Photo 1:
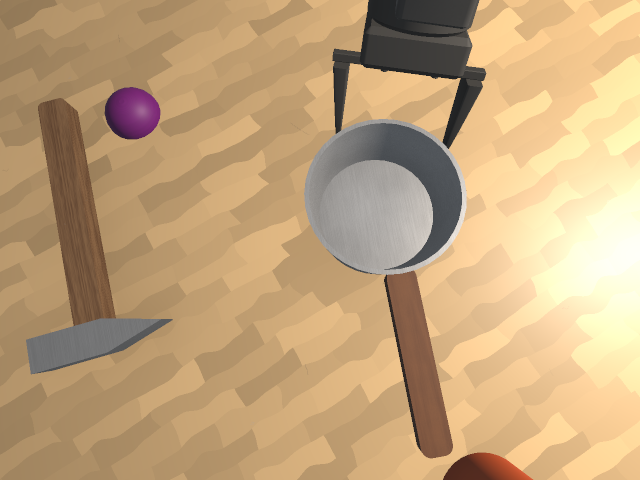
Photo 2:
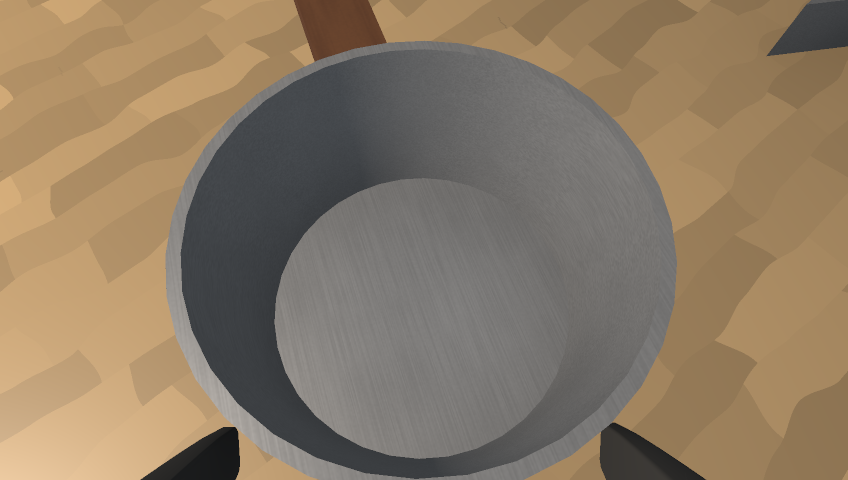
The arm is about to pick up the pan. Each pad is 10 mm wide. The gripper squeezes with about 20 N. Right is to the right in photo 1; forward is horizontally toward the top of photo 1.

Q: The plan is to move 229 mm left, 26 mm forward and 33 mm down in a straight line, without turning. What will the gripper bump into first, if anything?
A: The pan
